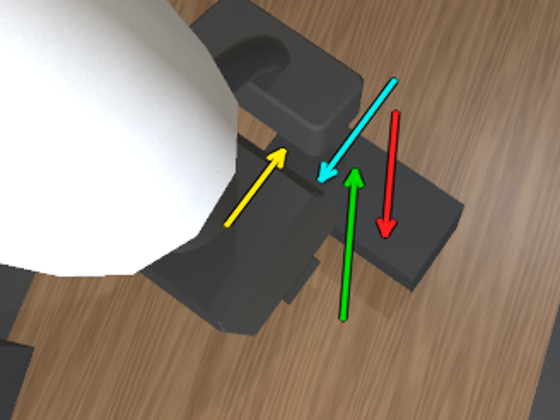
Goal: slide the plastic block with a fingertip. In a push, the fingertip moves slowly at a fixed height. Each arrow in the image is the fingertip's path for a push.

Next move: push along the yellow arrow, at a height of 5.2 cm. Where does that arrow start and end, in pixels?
From (226, 225) to (283, 150)

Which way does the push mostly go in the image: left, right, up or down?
up

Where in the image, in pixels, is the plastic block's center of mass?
(361, 200)

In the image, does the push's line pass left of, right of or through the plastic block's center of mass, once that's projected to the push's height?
Left of it

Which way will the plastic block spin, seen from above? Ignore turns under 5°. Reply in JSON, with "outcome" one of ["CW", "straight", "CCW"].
{"outcome": "CW"}
